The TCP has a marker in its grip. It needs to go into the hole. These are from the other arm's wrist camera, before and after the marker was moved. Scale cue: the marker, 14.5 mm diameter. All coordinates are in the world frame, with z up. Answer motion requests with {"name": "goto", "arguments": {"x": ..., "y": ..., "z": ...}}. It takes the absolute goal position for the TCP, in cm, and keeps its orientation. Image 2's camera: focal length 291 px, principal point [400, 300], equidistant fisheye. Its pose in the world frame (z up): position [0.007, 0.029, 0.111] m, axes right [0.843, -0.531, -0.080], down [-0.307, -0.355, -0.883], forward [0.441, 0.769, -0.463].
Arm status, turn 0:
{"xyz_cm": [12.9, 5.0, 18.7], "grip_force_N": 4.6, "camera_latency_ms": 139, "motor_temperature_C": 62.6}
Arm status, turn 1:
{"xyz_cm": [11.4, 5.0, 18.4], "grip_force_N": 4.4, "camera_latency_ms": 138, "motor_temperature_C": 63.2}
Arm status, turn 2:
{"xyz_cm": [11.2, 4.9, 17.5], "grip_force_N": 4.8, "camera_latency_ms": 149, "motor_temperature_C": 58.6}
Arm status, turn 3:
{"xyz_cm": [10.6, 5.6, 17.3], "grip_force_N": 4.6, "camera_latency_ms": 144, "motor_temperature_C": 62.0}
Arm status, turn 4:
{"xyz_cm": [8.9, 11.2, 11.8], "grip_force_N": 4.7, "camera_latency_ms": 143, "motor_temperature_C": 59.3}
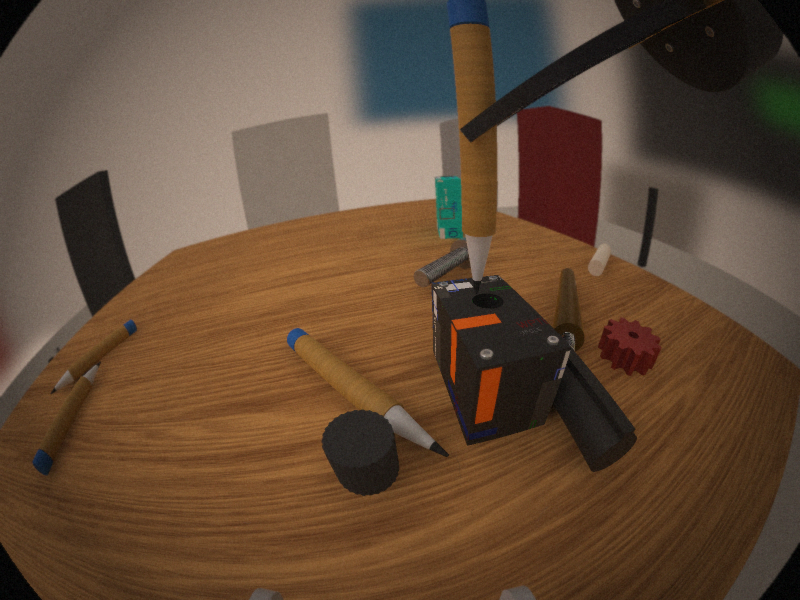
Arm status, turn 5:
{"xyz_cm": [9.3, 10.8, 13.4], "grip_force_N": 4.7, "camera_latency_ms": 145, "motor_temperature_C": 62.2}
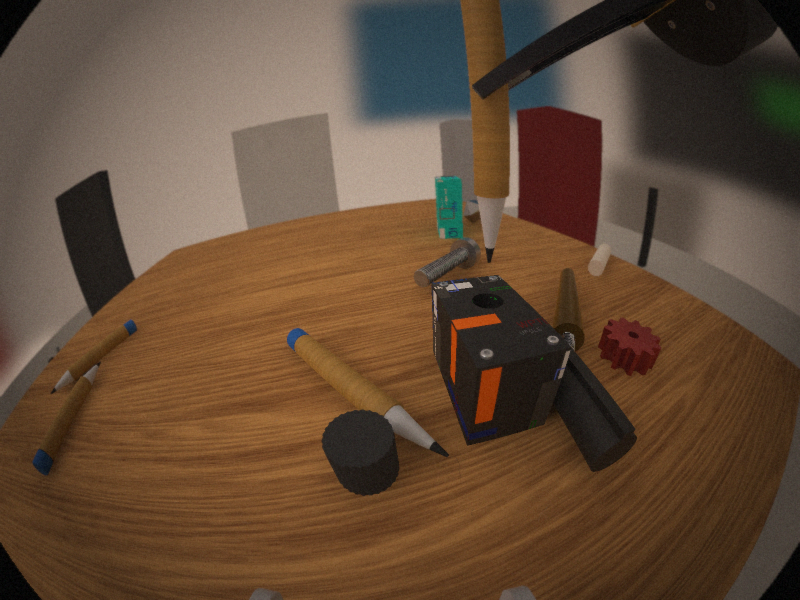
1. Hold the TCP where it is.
{"name": "goto", "arguments": {"x": 9.3, "y": 10.8, "z": 13.4}}
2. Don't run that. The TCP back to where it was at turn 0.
{"name": "goto", "arguments": {"x": 12.9, "y": 5.0, "z": 18.7}}
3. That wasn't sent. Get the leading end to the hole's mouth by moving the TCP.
{"name": "goto", "arguments": {"x": 9.0, "y": 10.5, "z": 11.6}}
